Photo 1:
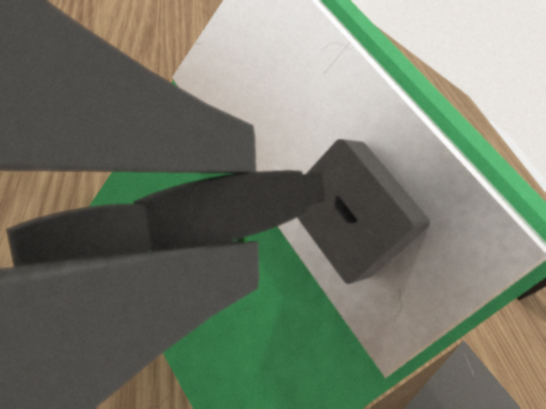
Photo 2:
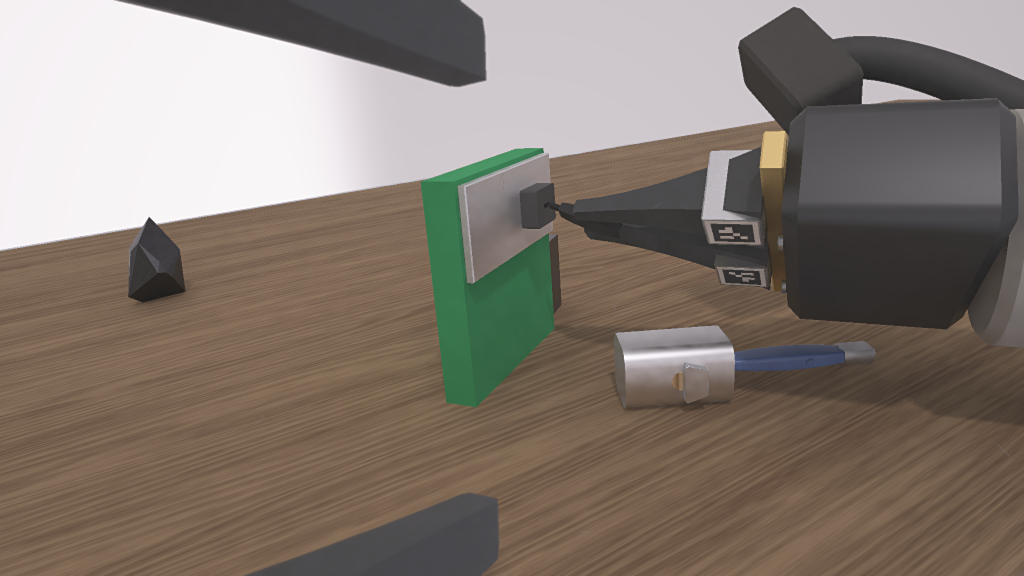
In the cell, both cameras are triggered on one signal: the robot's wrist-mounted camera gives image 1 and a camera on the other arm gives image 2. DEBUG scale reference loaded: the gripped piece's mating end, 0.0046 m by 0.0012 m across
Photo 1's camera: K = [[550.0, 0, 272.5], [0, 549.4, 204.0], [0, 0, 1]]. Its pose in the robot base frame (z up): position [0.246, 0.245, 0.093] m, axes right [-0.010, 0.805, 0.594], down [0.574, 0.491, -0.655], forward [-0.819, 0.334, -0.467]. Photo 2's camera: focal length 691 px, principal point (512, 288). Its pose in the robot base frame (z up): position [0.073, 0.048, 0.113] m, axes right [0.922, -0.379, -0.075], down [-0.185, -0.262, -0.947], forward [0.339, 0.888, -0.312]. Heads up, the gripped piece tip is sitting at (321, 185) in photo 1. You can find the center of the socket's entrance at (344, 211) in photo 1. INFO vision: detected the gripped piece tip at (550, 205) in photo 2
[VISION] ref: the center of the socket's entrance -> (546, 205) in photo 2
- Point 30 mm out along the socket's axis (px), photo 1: (205, 223)
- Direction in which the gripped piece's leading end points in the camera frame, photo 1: [0.78, -0.18, 0.60]
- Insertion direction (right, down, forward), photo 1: [0.59, -0.03, 0.80]
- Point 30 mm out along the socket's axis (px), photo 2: (624, 206)
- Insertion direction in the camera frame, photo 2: [-0.91, -0.07, 0.42]
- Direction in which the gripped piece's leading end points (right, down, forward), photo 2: [-0.86, -0.36, 0.35]
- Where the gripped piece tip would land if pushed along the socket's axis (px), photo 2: (542, 205)
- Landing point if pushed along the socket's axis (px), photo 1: (332, 185)
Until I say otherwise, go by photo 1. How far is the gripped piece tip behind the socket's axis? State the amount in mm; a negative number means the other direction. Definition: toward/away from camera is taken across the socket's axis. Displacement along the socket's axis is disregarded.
2
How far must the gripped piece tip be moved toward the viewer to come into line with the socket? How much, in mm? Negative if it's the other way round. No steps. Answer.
2
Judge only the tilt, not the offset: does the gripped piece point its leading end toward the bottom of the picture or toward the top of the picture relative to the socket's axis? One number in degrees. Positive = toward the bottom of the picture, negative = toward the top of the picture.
-8.1
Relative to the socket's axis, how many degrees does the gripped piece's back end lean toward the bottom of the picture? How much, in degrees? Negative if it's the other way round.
8.1
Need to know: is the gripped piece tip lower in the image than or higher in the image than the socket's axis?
Higher
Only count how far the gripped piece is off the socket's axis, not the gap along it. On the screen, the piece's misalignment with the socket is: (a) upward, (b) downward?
(a) upward
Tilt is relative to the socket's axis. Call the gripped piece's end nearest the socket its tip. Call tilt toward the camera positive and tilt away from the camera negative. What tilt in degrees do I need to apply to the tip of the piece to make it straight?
-15.9°
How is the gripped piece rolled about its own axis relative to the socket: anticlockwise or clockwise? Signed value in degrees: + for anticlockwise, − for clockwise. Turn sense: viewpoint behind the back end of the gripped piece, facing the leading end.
-40.5
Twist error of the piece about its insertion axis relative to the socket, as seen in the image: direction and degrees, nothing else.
clockwise 40.5°
